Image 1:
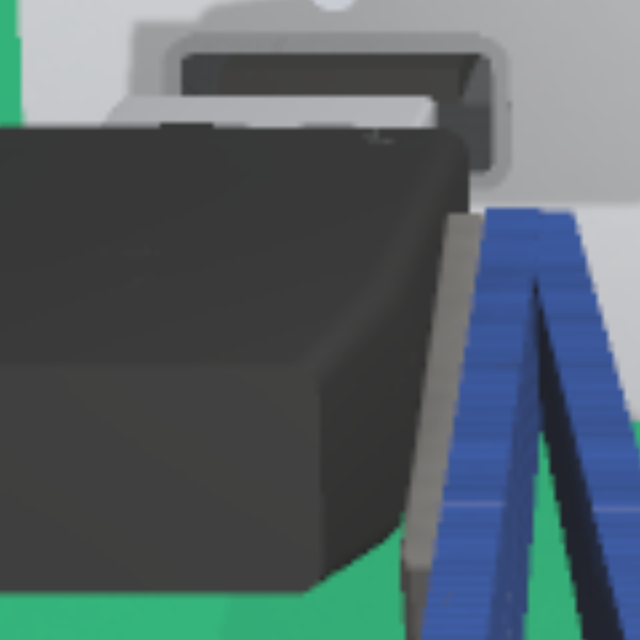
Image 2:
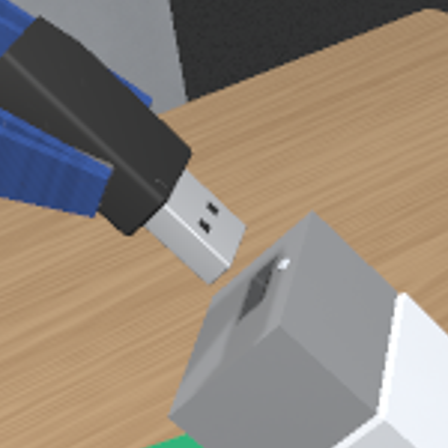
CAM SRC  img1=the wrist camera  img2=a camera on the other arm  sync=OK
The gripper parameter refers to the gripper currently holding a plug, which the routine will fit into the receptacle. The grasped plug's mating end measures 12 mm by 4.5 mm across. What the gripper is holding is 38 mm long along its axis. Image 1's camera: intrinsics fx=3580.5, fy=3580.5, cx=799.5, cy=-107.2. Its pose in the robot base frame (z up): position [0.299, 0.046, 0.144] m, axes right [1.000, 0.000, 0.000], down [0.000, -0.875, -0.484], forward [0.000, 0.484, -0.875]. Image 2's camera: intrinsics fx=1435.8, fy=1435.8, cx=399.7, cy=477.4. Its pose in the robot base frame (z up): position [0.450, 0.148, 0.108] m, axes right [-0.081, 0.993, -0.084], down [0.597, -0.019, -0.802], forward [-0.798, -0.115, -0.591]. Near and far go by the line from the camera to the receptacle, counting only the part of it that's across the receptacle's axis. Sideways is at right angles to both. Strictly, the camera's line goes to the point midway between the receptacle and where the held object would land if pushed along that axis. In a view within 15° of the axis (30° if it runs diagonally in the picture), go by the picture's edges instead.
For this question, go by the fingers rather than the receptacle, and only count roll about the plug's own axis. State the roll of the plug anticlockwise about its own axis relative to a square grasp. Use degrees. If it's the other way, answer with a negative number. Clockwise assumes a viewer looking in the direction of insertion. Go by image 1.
0
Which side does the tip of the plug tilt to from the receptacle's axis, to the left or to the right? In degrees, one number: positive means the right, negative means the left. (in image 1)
1
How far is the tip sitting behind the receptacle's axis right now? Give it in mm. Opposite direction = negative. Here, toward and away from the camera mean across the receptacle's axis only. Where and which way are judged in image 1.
0.9
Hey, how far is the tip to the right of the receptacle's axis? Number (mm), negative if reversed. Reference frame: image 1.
-1.2
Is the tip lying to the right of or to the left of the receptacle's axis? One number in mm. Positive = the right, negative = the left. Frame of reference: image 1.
-1.2
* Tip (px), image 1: x=280, y=152
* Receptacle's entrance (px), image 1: x=337, y=113
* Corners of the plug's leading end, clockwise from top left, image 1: x=122, y=94, x=435, y=95, x=437, y=210, x=125, y=209
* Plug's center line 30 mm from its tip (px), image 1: x=122, y=392
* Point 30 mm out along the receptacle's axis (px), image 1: x=216, y=331
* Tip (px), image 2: x=228, y=256
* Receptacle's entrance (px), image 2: x=257, y=288
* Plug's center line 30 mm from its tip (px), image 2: x=56, y=95
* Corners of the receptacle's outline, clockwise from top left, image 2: x=253, y=276, x=277, y=256, x=262, y=300, x=238, y=321
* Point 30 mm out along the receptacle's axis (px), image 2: x=87, y=131
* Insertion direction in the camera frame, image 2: [0.69, 0.61, 0.39]
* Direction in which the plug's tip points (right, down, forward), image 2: [0.69, 0.62, 0.38]
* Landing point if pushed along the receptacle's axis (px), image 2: x=258, y=283
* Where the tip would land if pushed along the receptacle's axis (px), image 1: x=300, y=118
